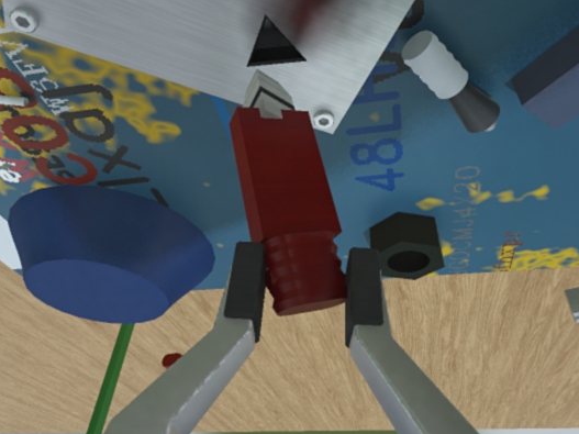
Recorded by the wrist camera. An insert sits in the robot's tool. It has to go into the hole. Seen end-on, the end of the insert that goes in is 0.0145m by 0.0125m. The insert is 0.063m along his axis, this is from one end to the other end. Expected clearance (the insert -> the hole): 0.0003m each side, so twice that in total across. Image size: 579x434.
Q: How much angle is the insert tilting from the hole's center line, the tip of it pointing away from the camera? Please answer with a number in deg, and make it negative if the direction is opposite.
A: -12
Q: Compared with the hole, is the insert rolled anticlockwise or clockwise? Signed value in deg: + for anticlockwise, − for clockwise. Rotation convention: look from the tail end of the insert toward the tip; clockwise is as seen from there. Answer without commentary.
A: -1
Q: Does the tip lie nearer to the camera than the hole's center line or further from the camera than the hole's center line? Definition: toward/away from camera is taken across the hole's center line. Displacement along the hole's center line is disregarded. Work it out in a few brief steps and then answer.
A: Tip at x=260, y=80, hole at x=273, y=48
Gap along the axis ≈ 8.4 mm
Pushed straight in, it lands at x=263, y=62
Its miss has a component of 15.5 px further from the camera
Scale that way ≈ 2.97 px/mm
Offset = 15.5 / 2.97 = 5.2 mm
So: Further
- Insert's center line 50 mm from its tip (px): x=300, y=251
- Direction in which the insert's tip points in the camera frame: [-0.24, -0.88, 0.42]
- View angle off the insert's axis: 52 degrees
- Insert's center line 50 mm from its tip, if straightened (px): x=233, y=229
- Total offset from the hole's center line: 5.6 mm
